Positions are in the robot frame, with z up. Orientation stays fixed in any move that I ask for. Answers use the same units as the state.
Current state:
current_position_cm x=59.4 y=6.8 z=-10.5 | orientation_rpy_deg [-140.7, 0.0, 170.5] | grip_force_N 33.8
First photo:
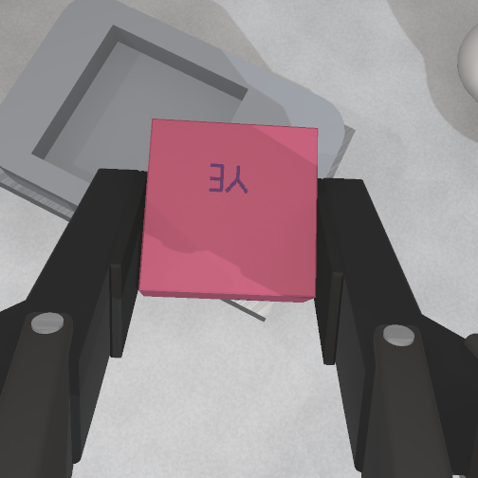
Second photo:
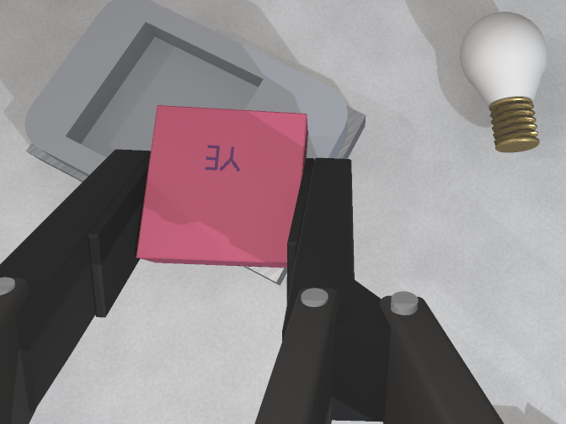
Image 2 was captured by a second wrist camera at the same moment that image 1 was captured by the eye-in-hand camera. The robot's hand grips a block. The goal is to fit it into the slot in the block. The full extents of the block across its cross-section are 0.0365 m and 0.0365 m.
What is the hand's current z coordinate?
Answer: -10.5 cm
